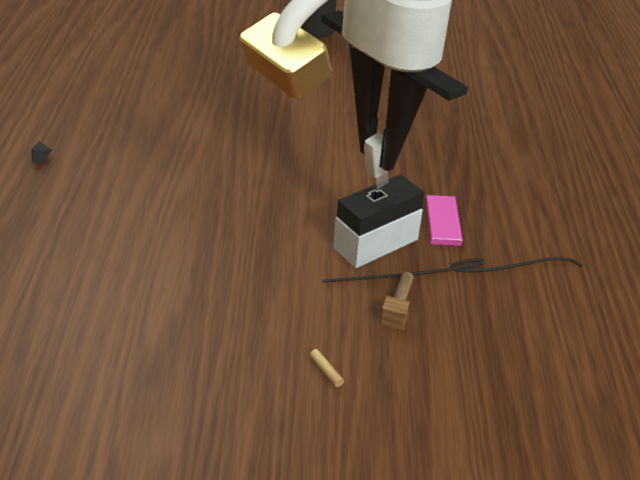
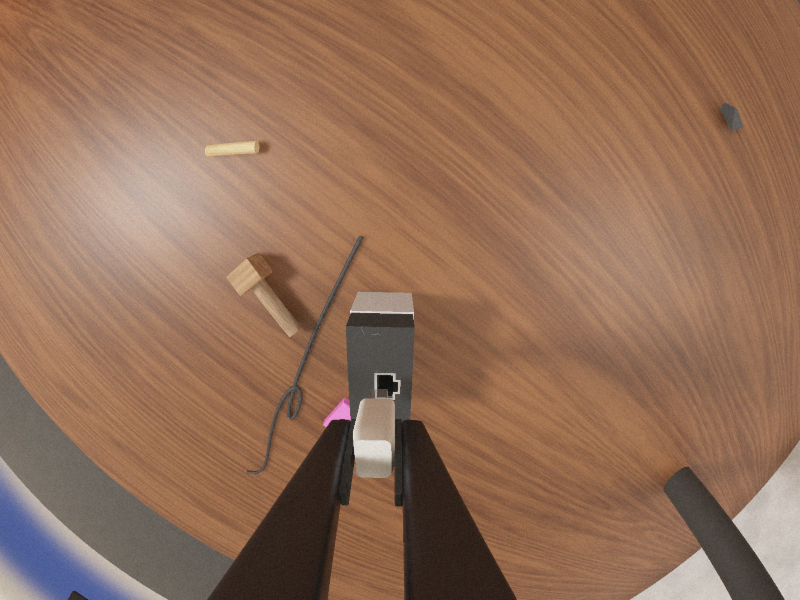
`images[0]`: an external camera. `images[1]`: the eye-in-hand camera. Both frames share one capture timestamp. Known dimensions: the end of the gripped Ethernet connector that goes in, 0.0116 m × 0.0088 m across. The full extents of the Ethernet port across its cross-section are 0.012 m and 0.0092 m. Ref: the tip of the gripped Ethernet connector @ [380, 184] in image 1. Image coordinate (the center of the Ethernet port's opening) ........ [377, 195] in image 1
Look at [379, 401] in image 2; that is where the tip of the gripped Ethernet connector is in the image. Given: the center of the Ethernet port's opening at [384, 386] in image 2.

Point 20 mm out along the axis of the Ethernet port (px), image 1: [379, 174]
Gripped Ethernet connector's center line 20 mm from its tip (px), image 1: [378, 164]
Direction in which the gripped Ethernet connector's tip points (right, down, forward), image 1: [0.12, 0.68, 0.73]
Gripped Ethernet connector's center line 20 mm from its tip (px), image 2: [377, 423]
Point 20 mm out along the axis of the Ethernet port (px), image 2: [383, 413]
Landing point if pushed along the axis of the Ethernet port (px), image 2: [380, 386]
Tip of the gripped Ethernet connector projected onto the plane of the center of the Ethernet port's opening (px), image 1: [378, 196]

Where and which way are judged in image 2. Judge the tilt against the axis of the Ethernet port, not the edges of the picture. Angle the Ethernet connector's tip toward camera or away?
toward

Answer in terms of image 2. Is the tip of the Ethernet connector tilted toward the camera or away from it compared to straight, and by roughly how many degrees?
Away from the camera, 11.5°

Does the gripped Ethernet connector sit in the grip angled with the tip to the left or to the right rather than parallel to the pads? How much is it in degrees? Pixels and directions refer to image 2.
0.3° left

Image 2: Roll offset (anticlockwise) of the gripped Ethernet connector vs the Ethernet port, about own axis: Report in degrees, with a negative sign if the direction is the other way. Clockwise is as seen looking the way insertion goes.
1.7
